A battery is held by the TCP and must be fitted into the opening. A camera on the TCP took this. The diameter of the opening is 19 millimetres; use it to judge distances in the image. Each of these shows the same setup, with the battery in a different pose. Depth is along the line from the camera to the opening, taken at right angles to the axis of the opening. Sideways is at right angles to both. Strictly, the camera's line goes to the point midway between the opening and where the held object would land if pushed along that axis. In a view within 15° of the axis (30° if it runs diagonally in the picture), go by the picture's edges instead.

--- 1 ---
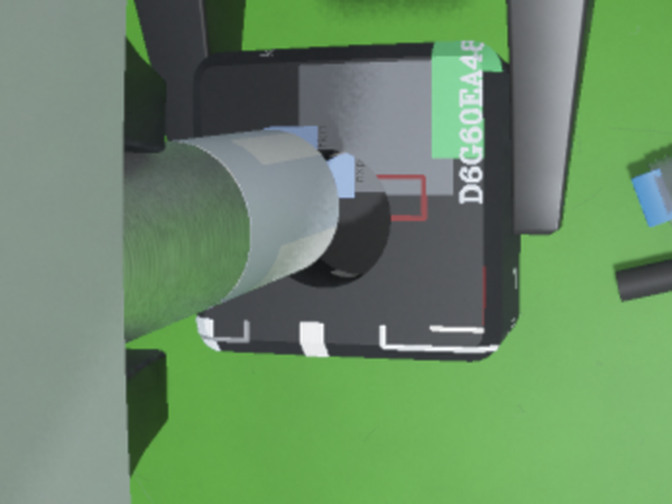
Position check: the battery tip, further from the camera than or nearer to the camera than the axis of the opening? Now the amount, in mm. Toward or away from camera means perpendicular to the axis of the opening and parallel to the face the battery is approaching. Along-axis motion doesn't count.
2.5 mm further
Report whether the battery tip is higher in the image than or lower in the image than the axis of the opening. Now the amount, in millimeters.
2.9 mm higher

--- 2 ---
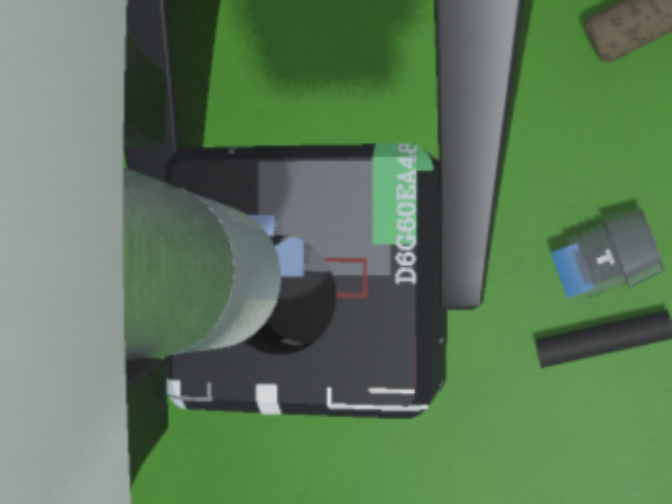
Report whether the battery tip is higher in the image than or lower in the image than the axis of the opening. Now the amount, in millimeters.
3.9 mm higher

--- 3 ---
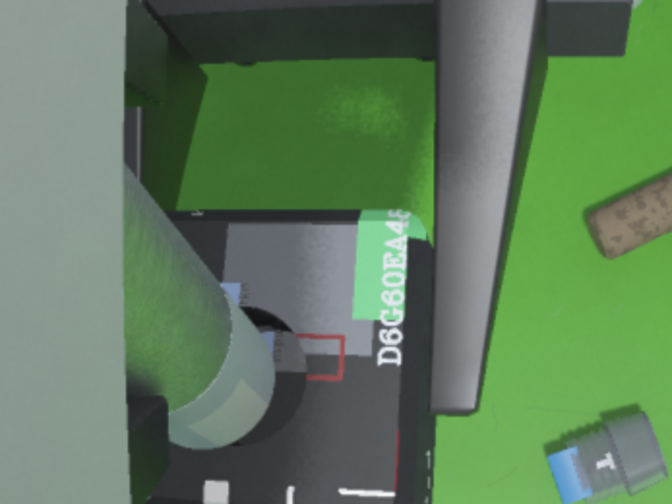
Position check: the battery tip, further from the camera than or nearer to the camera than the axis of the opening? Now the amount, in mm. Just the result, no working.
1.4 mm further
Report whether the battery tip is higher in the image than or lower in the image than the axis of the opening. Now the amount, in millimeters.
2.2 mm lower

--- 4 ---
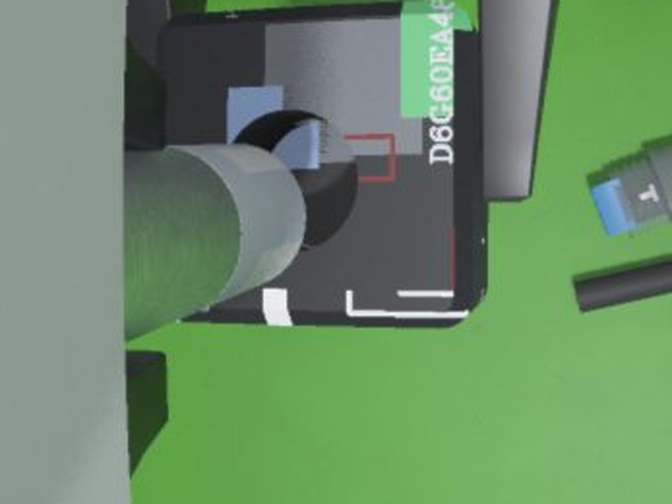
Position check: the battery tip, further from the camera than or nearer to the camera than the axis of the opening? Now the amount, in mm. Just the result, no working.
4.6 mm further
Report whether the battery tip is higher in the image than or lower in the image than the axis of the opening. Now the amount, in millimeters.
4.8 mm lower

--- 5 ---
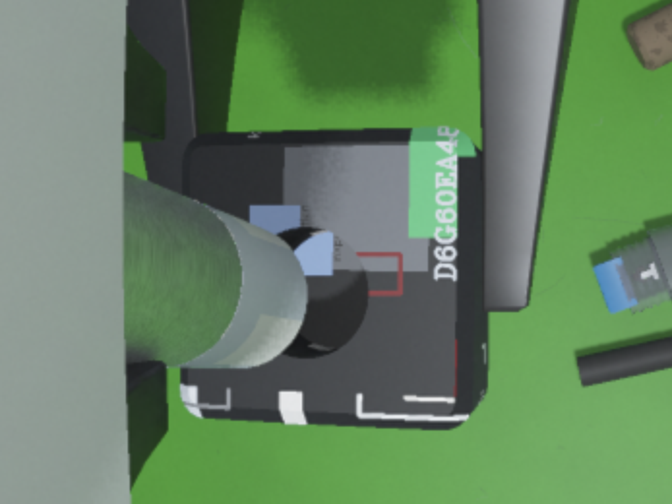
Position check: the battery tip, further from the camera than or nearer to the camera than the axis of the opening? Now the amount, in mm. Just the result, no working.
3.4 mm further

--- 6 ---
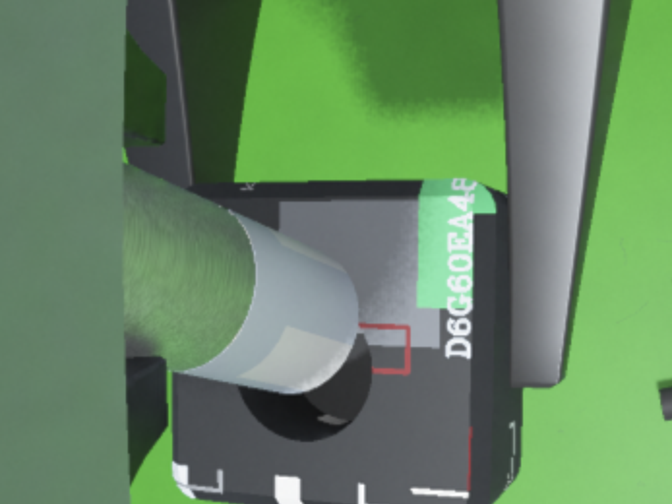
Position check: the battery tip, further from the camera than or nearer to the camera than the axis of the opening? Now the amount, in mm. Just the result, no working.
1.2 mm nearer
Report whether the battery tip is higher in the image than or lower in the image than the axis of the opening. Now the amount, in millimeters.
6.0 mm higher

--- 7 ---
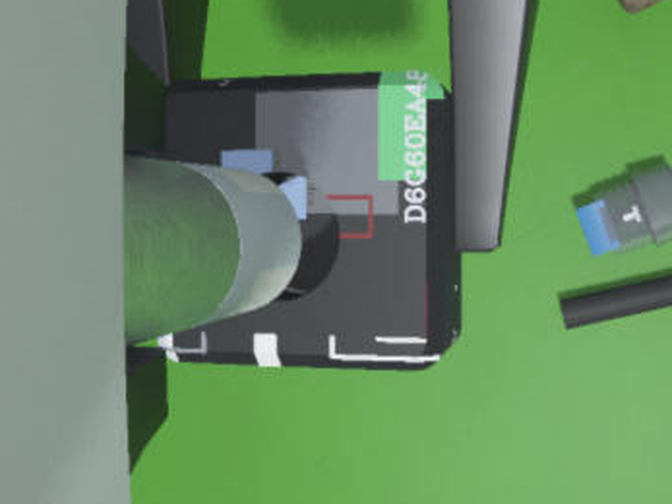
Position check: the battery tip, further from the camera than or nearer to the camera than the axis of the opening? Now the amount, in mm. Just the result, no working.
0.0 mm
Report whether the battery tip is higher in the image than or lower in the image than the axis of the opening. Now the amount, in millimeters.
0.0 mm

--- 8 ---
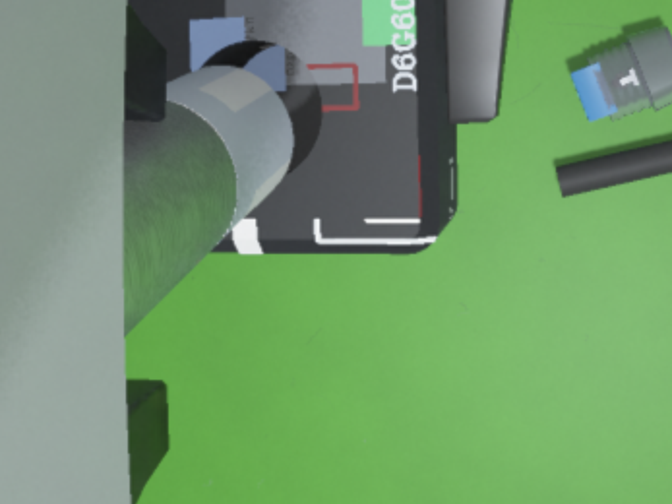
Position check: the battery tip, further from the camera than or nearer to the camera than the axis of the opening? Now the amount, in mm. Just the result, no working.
2.1 mm further
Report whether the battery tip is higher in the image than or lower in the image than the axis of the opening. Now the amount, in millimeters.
2.5 mm lower
